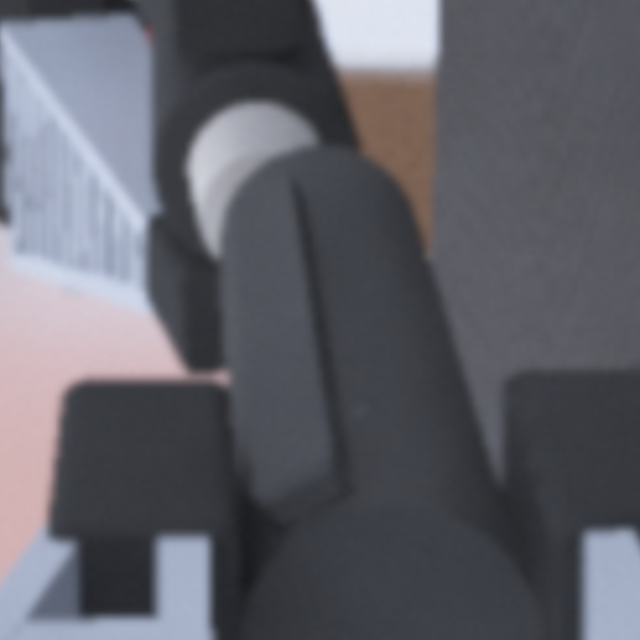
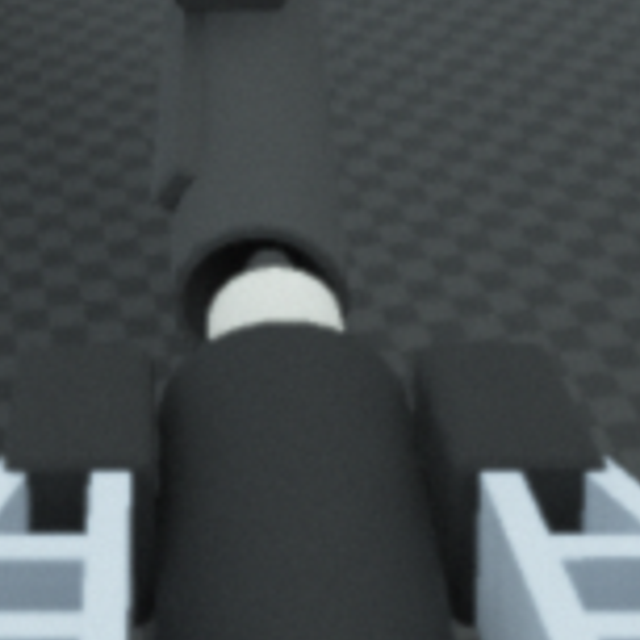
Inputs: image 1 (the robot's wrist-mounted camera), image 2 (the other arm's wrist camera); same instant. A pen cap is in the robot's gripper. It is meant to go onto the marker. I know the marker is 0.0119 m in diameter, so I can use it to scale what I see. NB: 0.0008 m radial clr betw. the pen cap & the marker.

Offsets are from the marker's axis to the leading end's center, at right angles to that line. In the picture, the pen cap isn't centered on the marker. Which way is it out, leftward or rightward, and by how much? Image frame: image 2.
Leftward, 1 mm
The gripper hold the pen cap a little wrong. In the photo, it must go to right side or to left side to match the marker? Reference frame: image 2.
Right side
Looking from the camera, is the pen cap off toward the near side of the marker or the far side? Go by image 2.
Far side
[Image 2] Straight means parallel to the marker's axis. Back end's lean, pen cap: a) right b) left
a
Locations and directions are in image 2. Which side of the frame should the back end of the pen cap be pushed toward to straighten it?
Left
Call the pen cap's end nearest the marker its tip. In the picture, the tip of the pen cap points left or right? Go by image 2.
left
